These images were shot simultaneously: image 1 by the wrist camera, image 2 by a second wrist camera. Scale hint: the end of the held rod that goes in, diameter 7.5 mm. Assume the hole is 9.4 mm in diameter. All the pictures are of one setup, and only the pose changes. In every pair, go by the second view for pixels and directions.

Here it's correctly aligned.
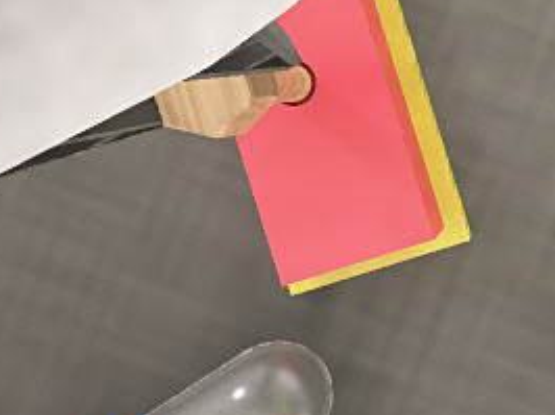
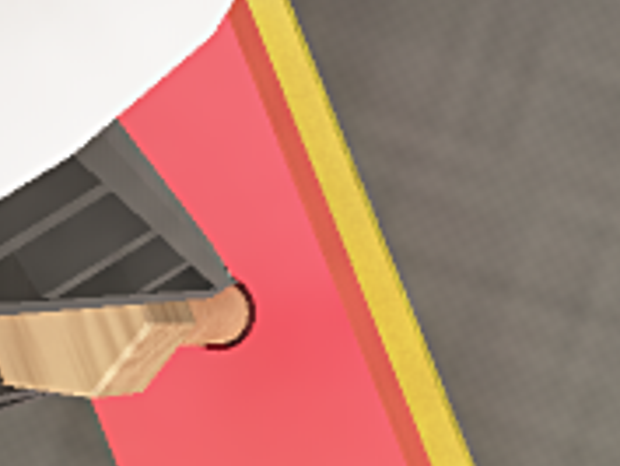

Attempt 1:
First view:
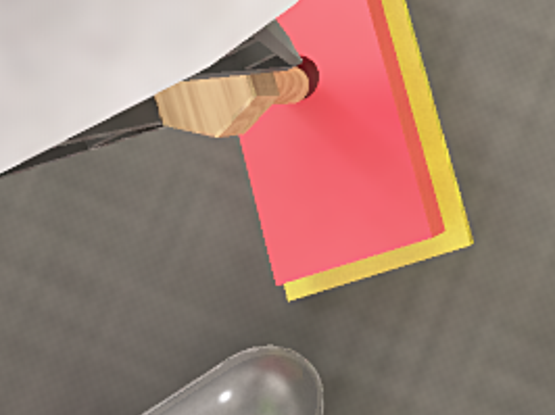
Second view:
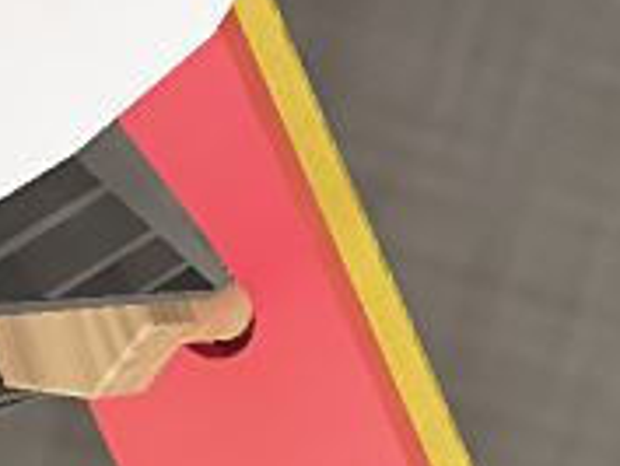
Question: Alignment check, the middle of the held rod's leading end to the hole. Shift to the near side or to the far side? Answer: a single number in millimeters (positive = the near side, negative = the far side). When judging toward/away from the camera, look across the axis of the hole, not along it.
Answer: -1.3
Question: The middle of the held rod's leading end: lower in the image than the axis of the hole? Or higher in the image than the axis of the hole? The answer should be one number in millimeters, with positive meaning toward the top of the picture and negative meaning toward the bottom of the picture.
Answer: 1.3
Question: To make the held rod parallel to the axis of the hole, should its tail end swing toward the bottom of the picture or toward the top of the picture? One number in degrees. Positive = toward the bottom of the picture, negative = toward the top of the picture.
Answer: 6
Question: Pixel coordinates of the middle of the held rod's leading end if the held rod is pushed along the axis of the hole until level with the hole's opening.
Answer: (222, 308)
